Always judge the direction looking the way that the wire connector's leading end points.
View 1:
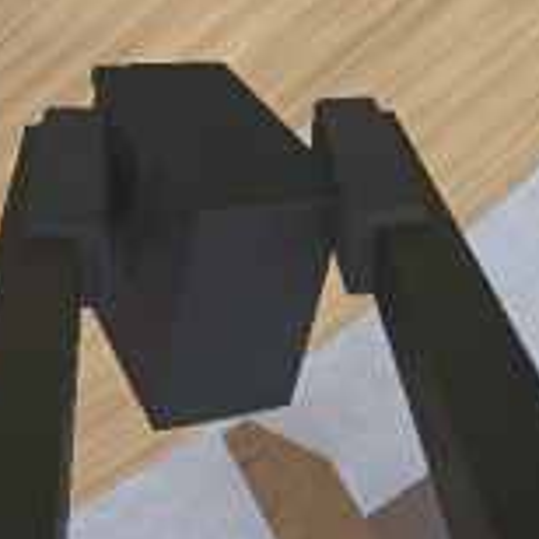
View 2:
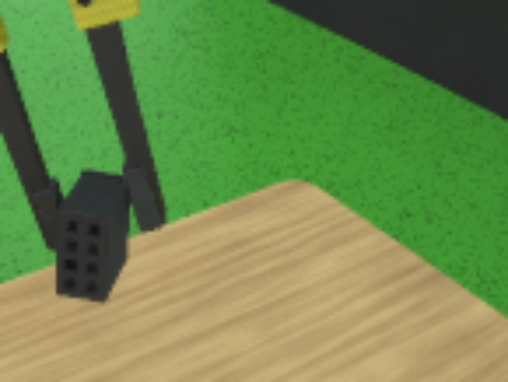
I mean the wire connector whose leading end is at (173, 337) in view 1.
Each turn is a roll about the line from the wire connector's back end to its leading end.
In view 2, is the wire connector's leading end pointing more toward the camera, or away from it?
toward
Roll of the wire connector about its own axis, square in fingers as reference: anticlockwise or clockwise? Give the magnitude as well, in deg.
19 degrees anticlockwise
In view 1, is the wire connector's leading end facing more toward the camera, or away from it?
away
